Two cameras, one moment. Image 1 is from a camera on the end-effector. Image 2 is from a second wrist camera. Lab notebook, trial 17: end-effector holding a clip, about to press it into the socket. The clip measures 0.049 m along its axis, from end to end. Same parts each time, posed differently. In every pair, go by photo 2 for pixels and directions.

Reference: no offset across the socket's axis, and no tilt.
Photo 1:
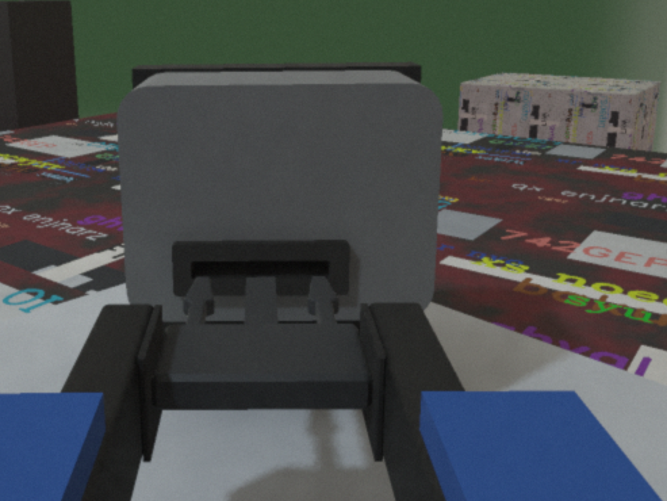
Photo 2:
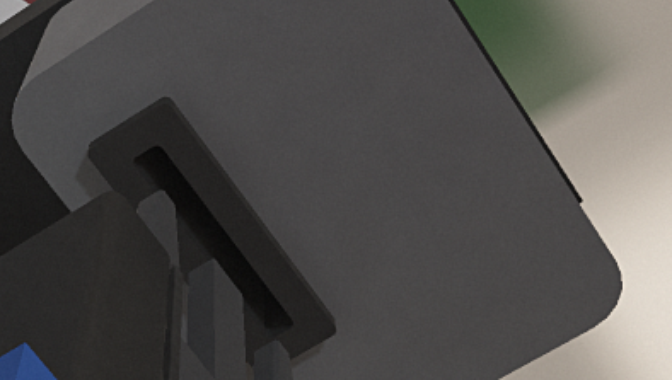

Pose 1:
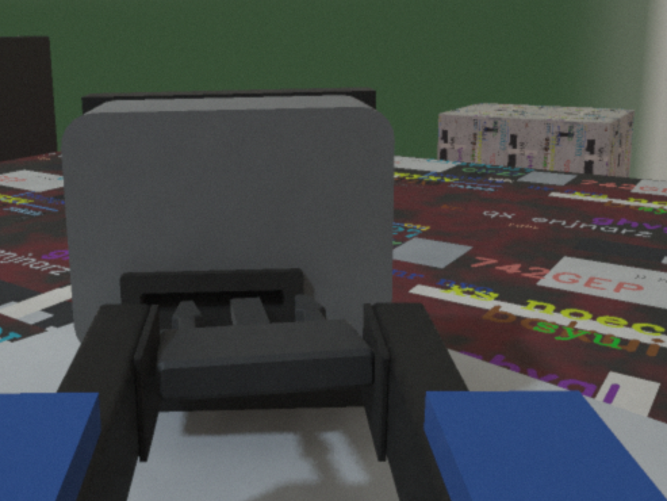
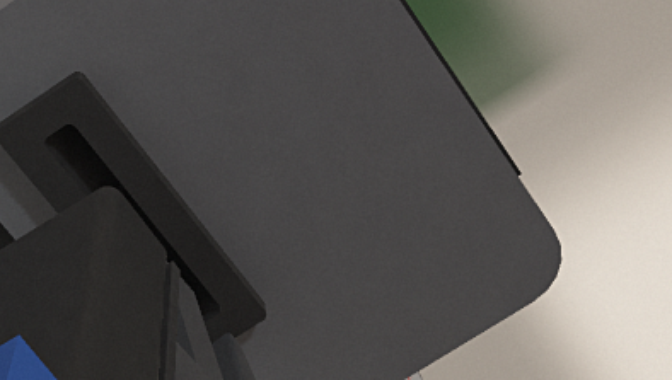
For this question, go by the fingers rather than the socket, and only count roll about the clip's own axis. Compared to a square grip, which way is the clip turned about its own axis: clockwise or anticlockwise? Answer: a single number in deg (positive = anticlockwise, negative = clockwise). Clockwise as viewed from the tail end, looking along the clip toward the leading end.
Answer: 2

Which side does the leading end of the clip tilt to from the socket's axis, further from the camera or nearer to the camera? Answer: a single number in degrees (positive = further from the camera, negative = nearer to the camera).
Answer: 1

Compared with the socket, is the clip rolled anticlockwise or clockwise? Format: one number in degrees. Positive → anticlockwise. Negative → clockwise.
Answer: 1

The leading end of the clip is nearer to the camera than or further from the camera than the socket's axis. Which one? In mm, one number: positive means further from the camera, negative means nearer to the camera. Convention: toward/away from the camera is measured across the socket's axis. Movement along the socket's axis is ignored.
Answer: 6.7

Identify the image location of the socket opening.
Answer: (135, 228)

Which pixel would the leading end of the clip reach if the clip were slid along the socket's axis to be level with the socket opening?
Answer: (166, 271)

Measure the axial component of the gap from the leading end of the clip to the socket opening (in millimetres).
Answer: 2.6 mm

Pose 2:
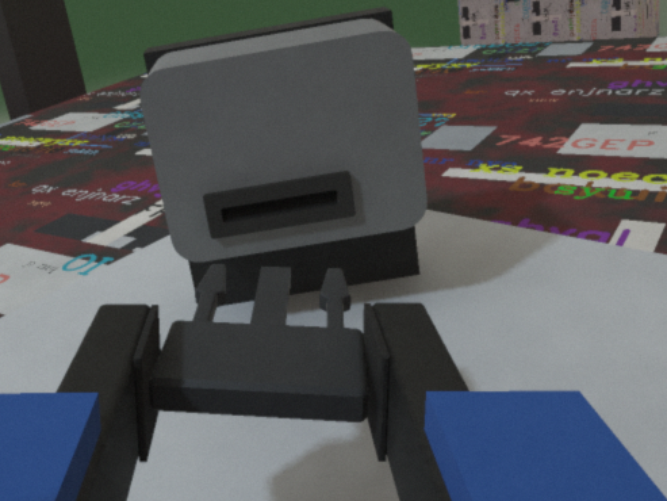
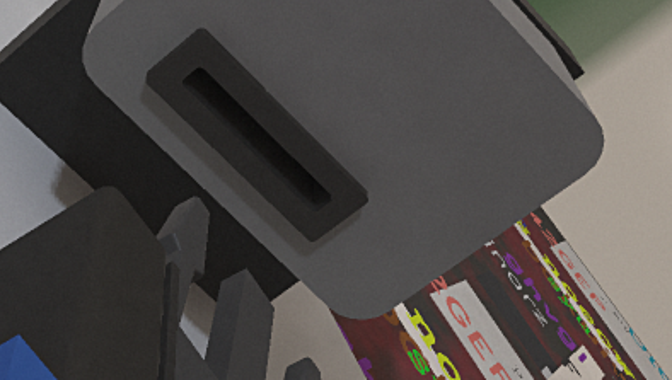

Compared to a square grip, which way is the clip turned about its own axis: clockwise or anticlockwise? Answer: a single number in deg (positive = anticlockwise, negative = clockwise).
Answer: 0

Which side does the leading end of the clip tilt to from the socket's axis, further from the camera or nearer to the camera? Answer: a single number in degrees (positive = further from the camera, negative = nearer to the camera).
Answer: 5

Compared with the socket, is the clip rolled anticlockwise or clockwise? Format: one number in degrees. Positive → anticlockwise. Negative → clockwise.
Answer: -9

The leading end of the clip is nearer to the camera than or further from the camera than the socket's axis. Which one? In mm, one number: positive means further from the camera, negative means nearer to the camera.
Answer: -3.3

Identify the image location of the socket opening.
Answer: (258, 141)

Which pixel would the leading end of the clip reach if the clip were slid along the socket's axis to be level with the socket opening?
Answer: (253, 124)

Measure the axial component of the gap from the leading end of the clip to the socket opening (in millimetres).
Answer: 46.8 mm

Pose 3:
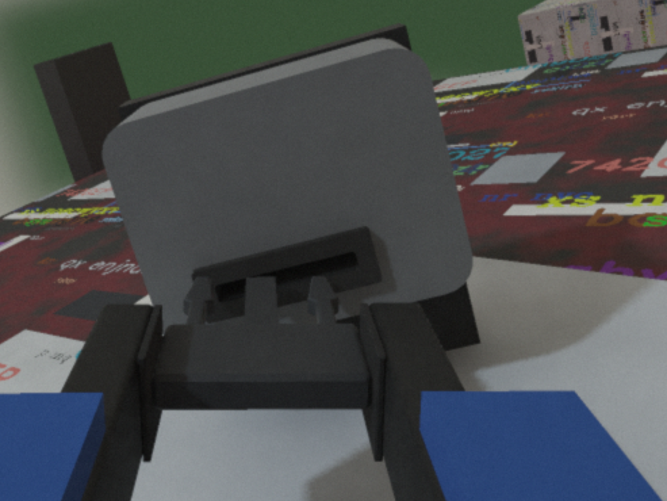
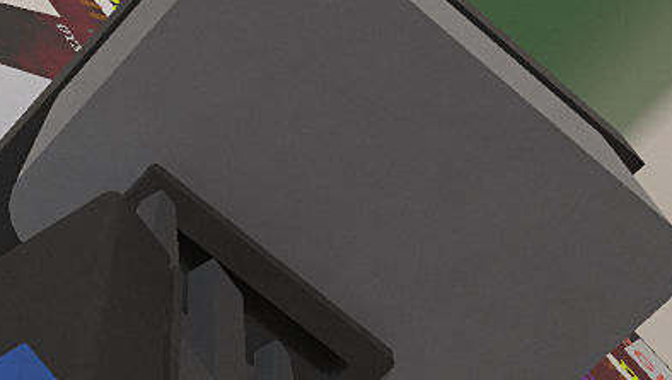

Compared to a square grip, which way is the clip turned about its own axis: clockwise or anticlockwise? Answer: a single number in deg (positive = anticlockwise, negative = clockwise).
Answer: 0

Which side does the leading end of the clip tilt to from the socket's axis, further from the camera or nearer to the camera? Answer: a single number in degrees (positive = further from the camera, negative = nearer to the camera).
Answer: -2

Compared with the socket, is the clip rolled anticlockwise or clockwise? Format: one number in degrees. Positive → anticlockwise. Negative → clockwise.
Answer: -16

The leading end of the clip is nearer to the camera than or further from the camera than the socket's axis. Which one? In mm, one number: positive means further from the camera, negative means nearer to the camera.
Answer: -4.5

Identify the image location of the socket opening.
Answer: (244, 301)

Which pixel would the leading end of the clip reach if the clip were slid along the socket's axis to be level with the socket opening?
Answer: (216, 271)

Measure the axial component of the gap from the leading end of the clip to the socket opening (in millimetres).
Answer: 2.7 mm
